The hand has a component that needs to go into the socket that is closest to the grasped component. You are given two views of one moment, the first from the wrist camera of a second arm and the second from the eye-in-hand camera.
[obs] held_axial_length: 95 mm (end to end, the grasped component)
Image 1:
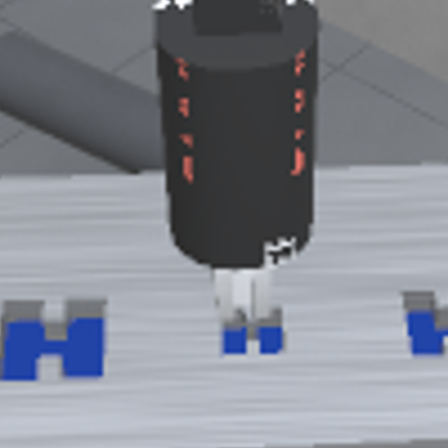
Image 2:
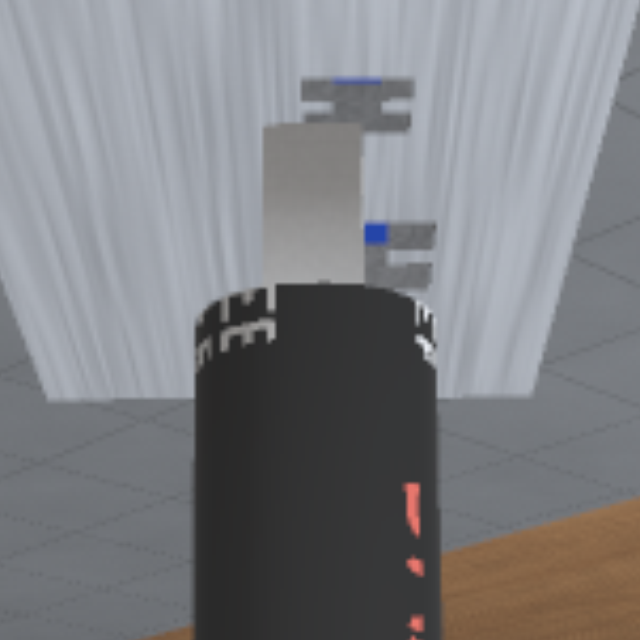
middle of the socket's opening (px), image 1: (252, 330)
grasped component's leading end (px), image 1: (242, 299)
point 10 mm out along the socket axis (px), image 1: (251, 278)
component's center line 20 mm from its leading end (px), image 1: (240, 189)
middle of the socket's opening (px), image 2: (356, 106)
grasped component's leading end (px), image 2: (315, 145)
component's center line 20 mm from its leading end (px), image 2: (316, 399)
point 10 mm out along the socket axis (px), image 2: (358, 230)
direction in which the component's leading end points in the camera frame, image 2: [-0.01, -0.97, 0.26]
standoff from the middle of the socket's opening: 3 mm
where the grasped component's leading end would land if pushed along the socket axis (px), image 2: (314, 114)
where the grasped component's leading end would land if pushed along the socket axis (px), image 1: (242, 312)

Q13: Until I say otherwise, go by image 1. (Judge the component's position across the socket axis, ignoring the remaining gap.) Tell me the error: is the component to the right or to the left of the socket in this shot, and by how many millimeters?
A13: To the left, 1 millimeter

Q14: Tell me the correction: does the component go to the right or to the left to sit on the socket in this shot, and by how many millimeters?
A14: To the right, 1 millimeter

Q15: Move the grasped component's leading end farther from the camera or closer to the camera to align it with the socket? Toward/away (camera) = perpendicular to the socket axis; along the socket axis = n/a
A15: closer

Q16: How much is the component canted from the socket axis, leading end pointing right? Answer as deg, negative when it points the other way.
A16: 0

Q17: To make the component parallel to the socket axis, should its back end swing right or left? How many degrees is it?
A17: 0°
